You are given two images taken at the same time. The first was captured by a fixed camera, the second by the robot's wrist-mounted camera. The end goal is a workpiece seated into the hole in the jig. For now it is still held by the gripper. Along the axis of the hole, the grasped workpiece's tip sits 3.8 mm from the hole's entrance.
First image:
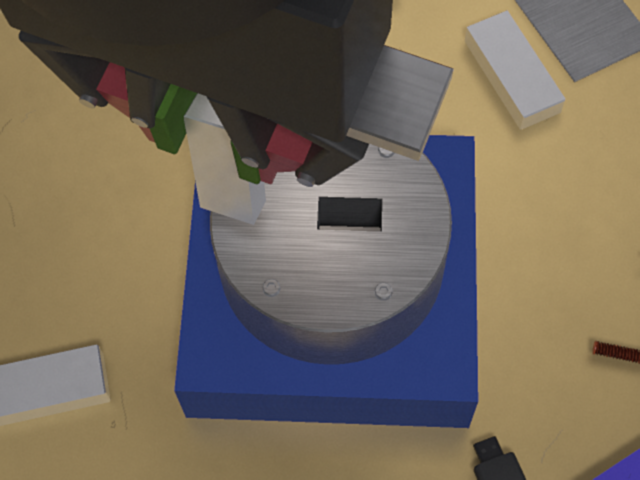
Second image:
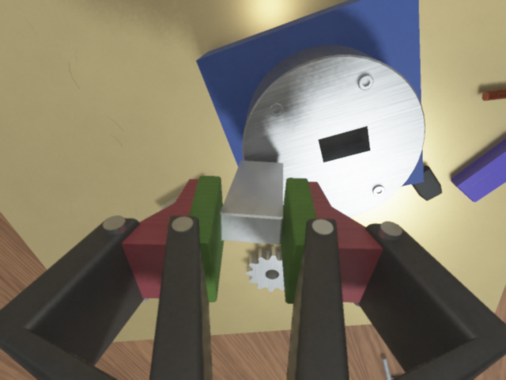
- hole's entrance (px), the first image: (349,213)
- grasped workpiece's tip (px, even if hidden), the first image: (233,205)
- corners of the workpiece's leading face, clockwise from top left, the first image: (214,186), (263,202), (253,224), (202,207)
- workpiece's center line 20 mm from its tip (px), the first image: (227,165)
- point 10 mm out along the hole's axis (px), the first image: (350,198)
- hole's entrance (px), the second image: (344,145)
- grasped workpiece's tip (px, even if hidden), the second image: (261,171)
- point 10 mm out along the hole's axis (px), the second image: (350,155)
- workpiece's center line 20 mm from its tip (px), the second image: (257,192)
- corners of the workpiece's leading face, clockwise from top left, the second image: (242,161), (282,163), (280,182), (241,179)
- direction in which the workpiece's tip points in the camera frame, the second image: [0.09, -0.42, 0.90]
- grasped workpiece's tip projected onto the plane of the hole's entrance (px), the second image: (261,167)
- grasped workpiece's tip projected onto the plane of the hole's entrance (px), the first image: (234,210)

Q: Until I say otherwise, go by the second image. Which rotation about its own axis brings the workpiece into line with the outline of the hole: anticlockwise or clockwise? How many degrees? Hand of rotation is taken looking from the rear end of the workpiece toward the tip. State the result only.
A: 19° anticlockwise

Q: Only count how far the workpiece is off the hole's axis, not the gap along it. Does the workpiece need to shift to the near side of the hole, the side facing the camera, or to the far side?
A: near

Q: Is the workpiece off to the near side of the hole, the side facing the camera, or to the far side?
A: far

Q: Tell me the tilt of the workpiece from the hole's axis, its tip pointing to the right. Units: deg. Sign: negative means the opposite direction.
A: 1

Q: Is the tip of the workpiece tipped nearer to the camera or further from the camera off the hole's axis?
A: further

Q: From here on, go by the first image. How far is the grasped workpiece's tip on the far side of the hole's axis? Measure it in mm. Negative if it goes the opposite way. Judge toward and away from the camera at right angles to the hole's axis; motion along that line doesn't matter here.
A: 4.6

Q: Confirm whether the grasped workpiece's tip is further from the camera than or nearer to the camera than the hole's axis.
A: further
